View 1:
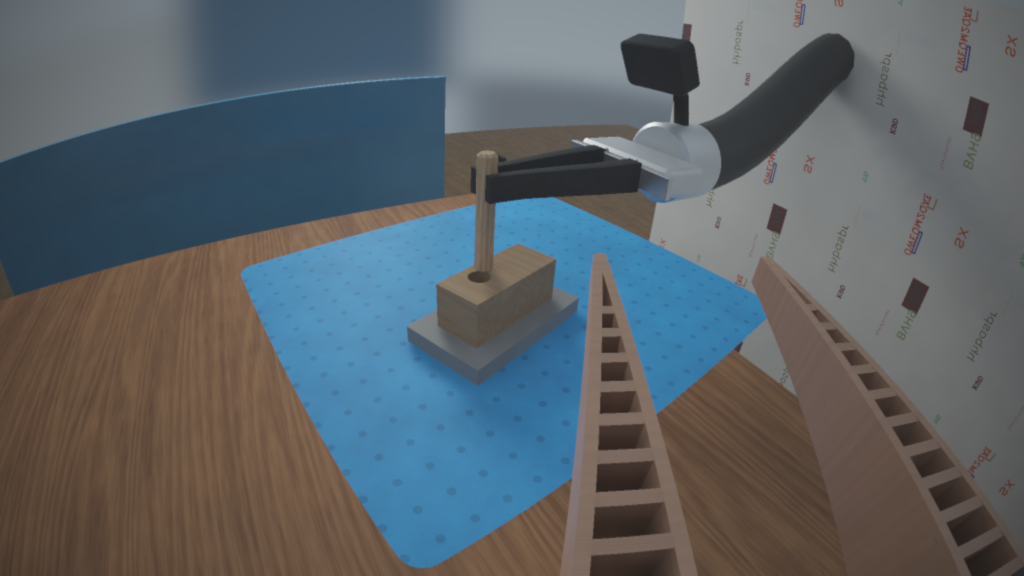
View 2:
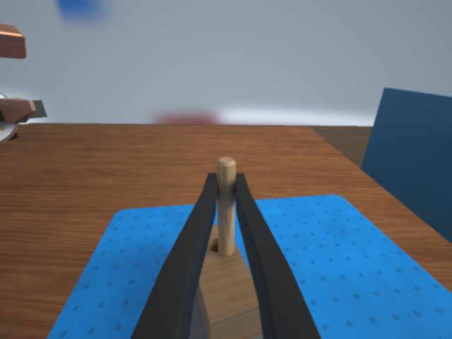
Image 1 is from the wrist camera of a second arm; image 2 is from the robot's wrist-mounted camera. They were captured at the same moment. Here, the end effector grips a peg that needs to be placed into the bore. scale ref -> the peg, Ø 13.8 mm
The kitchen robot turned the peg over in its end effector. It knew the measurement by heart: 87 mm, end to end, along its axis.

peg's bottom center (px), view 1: x=483, y=269
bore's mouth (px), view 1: x=479, y=276
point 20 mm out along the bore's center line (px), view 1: x=479, y=251
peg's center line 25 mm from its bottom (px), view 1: x=484, y=238
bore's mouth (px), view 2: x=217, y=245
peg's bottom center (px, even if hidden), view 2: x=226, y=251
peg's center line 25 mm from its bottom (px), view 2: x=226, y=229
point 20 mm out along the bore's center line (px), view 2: x=216, y=227
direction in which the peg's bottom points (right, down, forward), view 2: [0.00, 0.90, 0.43]
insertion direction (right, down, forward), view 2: [0.00, 0.90, 0.43]
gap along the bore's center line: 0.0002 m
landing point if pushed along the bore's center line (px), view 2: x=226, y=251
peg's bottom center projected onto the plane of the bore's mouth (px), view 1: x=483, y=269
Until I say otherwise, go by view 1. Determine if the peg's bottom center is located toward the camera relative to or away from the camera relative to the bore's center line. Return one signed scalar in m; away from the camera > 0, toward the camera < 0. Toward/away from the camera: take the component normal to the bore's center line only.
0.0109
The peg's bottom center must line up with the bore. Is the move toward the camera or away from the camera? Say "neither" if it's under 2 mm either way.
toward
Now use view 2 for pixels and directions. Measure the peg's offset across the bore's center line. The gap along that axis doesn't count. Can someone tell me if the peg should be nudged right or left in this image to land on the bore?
It should be nudged left.
